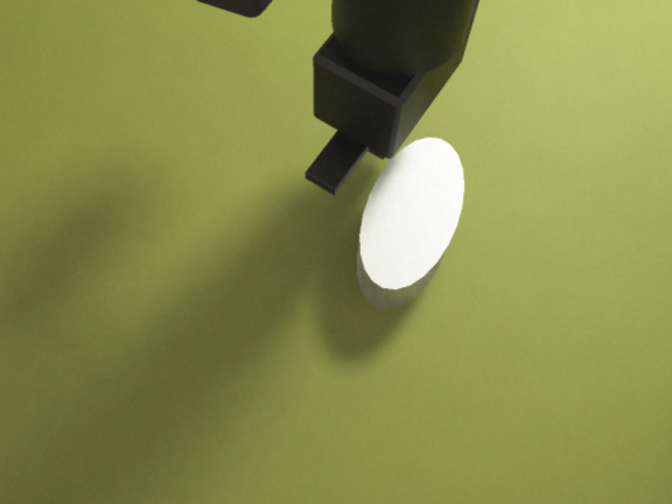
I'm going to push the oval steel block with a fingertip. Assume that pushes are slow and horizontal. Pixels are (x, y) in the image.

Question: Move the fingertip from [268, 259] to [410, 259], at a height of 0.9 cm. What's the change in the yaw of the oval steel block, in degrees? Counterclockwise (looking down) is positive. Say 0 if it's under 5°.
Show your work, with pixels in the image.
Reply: In the image, it goes mostly right.
The center of mass is at [409, 223]. Projected to the push's height, it's at [407, 228].
The push's line passes below the center of mass.
Pushing right, below the center of mass, turns it counterclockwise.
Answer: 37
